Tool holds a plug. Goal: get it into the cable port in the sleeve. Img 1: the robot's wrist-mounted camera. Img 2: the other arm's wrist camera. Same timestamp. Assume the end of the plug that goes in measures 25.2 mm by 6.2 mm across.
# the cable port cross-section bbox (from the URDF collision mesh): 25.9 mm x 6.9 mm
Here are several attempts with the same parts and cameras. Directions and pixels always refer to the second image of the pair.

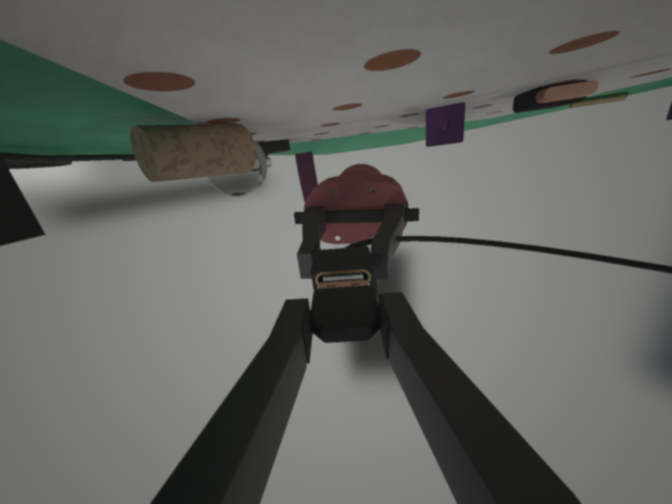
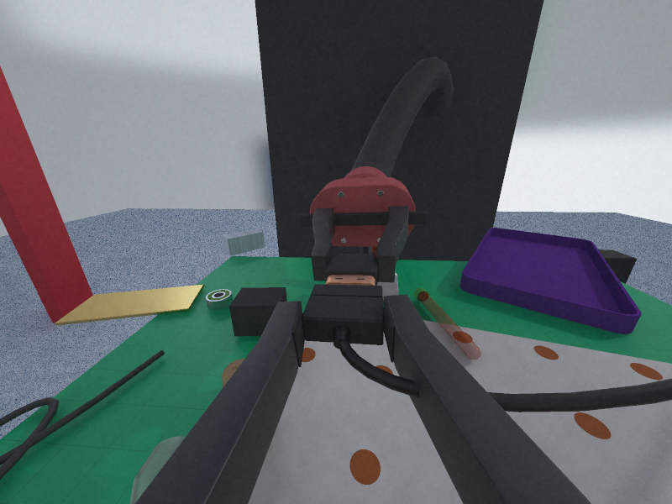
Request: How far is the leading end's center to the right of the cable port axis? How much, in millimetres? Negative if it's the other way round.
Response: 0
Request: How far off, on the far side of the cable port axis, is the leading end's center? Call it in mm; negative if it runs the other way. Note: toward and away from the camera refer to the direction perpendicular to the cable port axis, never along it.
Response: 0
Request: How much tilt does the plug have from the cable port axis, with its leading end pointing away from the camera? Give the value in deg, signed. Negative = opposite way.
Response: 0
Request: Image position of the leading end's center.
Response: (349,287)
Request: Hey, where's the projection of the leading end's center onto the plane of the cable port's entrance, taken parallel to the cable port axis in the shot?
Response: (348,295)
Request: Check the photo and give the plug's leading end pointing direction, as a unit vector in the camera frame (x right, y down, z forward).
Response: [-0.14, 0.43, -0.89]

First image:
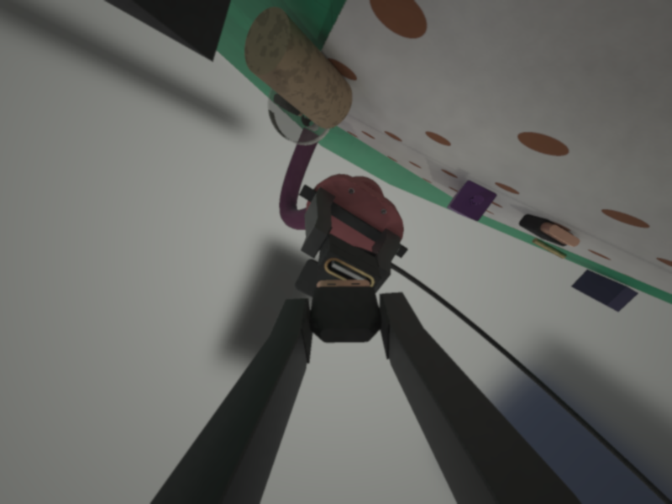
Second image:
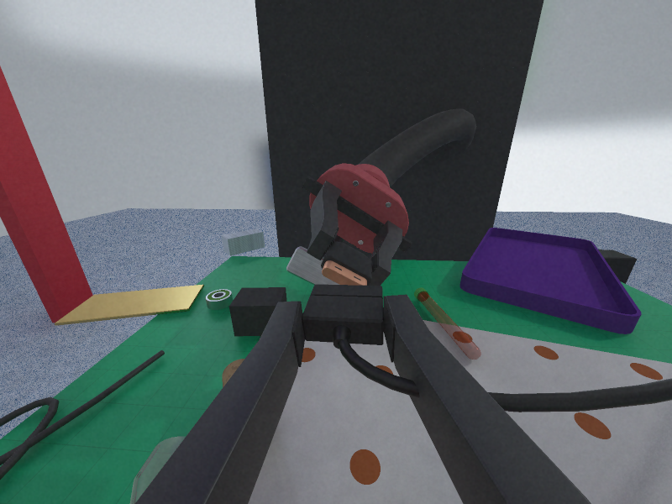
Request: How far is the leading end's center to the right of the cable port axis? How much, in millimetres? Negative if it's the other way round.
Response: -3
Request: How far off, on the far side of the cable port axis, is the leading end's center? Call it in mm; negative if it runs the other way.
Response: -1
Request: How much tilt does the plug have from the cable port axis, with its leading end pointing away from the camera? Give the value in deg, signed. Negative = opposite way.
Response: 2
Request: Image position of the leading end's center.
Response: (344,281)
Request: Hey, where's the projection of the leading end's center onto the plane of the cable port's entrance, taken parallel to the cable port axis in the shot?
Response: (341,292)
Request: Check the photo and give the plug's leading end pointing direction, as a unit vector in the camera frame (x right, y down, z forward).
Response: [-0.16, 0.46, -0.87]

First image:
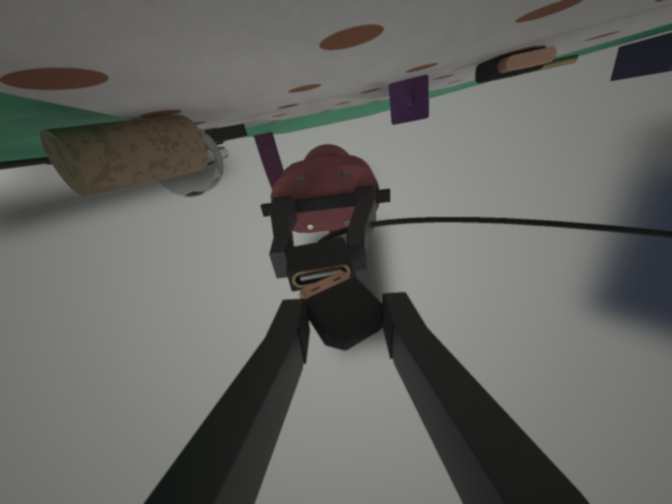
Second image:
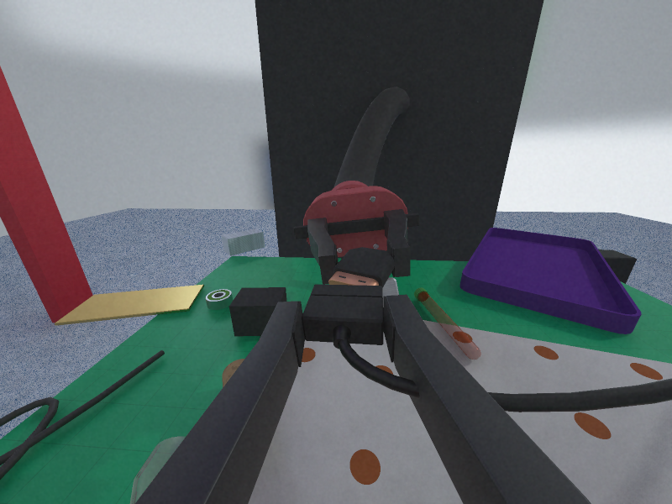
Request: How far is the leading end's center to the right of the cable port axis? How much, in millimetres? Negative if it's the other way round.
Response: 0
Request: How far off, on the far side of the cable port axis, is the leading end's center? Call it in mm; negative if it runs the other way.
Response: 0
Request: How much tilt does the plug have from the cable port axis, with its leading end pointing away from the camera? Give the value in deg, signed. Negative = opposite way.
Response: 14
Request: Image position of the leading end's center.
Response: (349,288)
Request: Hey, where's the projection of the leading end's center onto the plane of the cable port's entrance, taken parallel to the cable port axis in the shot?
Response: (348,295)
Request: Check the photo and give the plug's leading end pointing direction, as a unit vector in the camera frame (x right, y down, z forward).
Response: [-0.50, 0.54, -0.68]

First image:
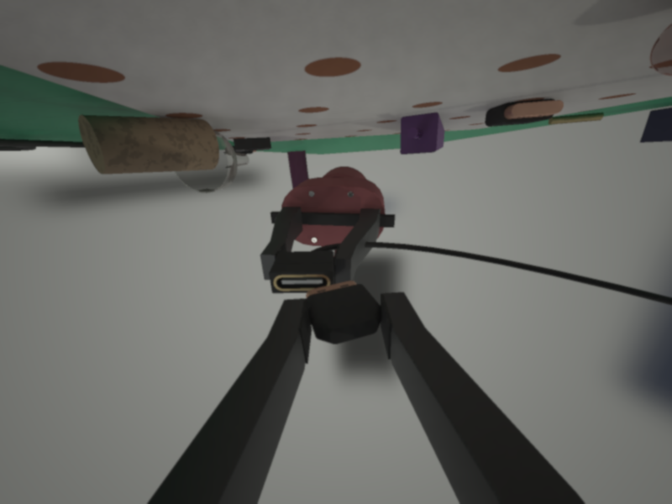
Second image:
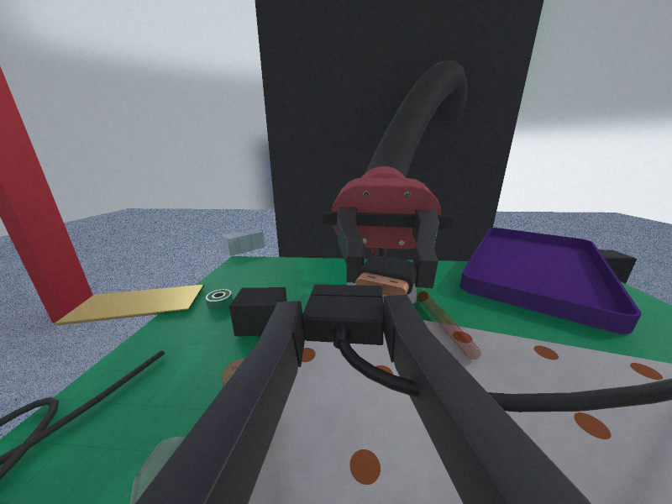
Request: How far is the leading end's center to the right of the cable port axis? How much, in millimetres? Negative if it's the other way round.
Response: 15
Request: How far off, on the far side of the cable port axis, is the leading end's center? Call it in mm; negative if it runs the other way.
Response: -2
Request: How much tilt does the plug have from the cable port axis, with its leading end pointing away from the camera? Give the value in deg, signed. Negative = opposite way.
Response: -4
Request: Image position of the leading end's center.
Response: (379,288)
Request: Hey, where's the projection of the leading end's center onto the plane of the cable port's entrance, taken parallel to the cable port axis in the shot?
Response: (380,295)
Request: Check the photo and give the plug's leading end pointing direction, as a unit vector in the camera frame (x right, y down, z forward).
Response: [-0.42, 0.34, -0.84]
